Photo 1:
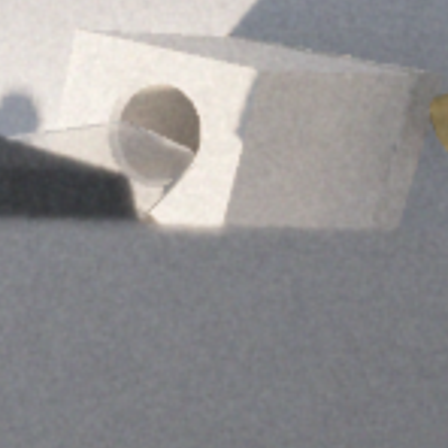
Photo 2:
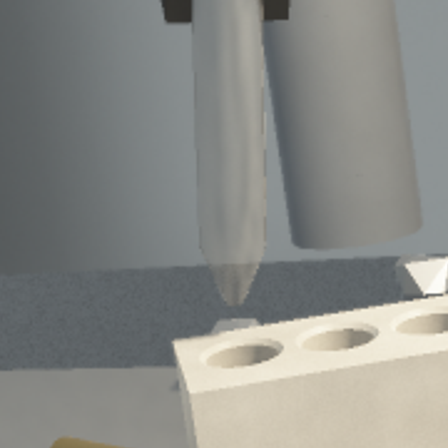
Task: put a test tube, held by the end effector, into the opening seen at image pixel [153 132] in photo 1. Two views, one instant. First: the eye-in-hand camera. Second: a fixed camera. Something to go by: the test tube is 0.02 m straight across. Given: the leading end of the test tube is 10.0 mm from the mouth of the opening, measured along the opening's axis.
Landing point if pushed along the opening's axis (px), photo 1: [216, 158]
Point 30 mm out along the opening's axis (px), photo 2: [227, 254]
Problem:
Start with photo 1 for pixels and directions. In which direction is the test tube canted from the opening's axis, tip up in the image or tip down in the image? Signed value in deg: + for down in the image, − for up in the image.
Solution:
-6
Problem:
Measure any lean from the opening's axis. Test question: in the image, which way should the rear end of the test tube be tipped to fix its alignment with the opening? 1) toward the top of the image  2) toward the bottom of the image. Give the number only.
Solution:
1
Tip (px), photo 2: [234, 303]
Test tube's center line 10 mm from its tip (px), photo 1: [150, 165]
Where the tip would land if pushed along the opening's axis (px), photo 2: [238, 334]
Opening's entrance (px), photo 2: [241, 352]
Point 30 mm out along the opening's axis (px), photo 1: [56, 133]
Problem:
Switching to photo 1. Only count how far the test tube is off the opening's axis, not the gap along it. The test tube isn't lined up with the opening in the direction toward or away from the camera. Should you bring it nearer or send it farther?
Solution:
Farther
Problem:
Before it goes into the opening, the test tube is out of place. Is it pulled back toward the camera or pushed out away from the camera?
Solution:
Pulled back
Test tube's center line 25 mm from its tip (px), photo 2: [232, 222]
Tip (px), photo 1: [185, 159]
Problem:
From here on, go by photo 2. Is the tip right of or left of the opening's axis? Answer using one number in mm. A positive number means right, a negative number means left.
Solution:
0.0
